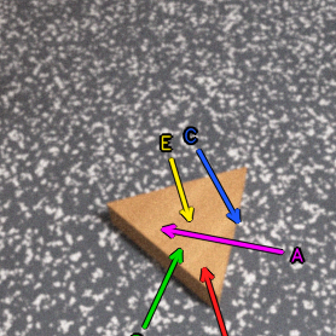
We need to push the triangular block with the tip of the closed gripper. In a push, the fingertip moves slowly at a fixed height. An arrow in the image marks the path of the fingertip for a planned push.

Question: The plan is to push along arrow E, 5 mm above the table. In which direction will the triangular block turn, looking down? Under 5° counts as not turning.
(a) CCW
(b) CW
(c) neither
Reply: c

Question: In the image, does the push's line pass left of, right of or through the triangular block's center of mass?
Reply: Through it

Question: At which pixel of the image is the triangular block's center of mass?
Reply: (190, 227)

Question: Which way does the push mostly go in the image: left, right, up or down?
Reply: down

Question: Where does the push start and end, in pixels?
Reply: From (171, 159) to (189, 219)
